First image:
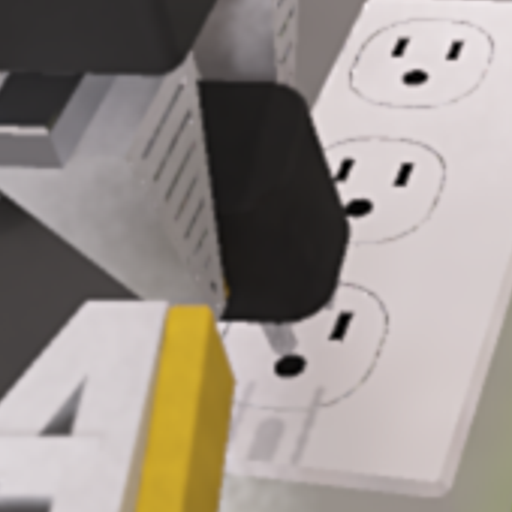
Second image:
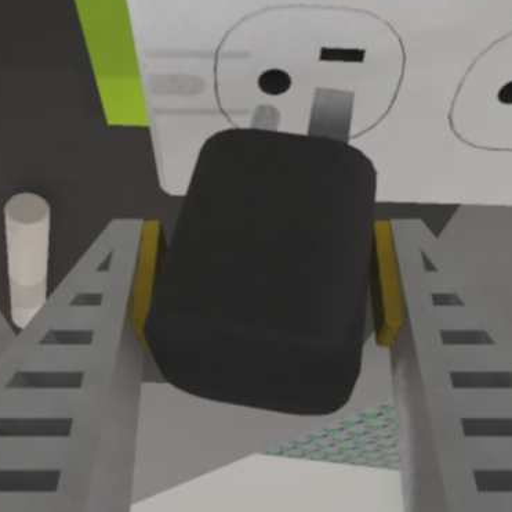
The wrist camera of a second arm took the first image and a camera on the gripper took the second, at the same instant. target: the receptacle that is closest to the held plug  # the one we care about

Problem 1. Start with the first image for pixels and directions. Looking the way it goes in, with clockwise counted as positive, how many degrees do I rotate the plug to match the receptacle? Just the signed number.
+3
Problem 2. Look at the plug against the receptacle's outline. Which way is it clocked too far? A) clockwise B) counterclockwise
B
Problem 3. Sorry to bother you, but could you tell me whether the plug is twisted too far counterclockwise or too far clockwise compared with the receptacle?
Counterclockwise
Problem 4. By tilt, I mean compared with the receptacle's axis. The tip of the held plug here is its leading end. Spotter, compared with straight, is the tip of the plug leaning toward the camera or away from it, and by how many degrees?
Away from the camera, 9°
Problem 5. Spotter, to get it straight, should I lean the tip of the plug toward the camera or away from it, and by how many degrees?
Toward the camera, 9°
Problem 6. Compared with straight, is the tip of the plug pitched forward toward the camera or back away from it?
The tip is pitched back away from the camera.
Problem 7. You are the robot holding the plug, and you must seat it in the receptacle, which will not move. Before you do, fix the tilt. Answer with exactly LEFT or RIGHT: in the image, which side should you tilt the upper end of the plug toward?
RIGHT
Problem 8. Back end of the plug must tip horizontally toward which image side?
Right
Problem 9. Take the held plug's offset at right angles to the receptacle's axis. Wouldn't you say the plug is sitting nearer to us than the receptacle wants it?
Yes
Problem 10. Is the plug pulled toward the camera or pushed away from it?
pulled
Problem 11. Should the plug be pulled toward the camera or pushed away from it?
pushed
